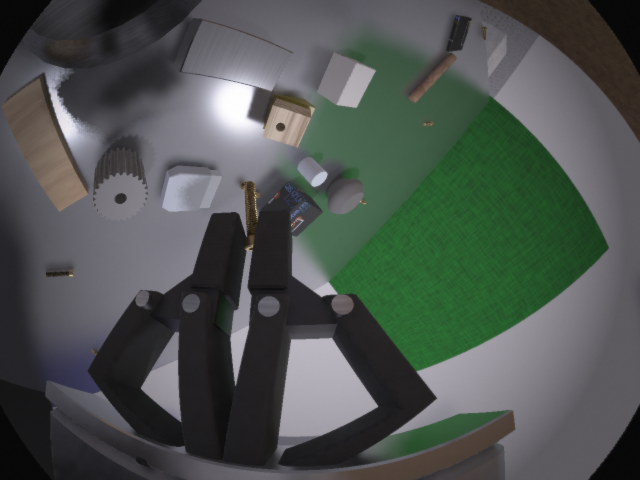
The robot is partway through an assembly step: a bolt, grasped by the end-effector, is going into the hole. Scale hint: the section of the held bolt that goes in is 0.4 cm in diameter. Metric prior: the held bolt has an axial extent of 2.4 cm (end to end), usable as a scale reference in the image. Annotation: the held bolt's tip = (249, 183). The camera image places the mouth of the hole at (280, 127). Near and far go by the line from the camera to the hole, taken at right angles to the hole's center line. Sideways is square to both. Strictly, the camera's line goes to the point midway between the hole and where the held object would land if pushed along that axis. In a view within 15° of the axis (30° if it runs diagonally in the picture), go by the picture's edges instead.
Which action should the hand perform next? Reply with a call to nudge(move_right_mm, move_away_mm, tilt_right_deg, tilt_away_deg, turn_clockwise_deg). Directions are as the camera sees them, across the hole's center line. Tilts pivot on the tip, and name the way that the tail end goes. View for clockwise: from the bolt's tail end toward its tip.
nudge(5.3, 0.2, -16, -18, 0)
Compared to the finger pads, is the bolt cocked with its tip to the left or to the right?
left
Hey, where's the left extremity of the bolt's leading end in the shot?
(244, 183)
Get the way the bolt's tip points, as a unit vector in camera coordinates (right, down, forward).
[-0.17, -0.94, 0.28]
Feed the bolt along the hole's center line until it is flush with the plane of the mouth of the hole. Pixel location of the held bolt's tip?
(271, 124)
